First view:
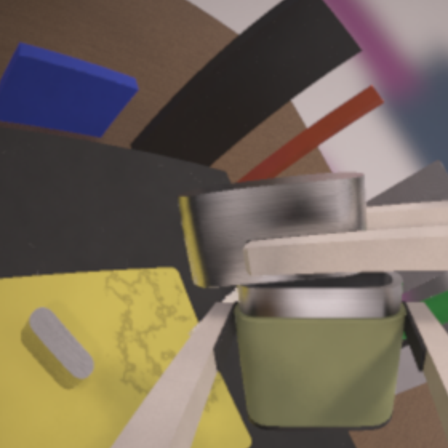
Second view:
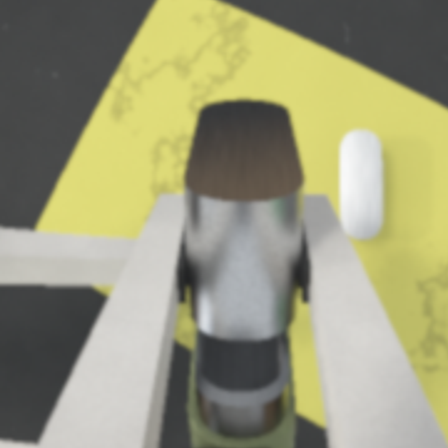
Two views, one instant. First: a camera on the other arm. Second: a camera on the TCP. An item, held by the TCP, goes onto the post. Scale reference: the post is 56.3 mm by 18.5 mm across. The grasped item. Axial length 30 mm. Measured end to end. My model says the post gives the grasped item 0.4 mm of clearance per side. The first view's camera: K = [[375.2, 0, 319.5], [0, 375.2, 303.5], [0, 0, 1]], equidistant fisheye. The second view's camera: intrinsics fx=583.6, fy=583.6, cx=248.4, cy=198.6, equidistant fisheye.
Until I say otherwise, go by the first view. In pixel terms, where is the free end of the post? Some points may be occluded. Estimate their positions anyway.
(320, 277)
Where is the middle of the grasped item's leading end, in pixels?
(279, 269)
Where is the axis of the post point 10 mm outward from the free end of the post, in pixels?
(320, 249)
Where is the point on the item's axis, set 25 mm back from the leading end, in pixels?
(270, 196)
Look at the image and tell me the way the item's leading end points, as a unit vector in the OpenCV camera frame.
[0.08, 0.90, 0.43]
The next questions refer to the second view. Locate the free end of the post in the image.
(241, 305)
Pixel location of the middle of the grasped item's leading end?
(243, 258)
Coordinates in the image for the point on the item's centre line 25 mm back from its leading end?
(244, 159)
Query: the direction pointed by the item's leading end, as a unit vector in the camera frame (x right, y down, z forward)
[-0.01, 0.90, 0.44]
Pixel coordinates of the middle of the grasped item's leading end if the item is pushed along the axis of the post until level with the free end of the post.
(243, 267)
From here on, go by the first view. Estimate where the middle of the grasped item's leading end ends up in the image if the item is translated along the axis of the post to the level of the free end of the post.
(279, 277)
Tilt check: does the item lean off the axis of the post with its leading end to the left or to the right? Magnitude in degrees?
Right, 5°
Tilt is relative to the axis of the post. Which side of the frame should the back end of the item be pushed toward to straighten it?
Right
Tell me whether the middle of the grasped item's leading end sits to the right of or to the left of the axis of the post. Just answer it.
Left
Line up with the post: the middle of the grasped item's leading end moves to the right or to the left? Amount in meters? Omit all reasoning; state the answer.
Right, 0.014 m
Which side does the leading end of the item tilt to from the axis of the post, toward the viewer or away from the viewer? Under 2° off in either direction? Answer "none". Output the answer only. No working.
none
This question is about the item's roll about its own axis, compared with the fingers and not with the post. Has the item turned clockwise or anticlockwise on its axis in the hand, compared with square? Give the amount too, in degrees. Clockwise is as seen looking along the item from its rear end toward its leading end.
0°
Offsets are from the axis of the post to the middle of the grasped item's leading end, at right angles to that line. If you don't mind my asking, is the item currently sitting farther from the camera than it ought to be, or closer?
farther
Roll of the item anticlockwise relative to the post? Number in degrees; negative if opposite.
0
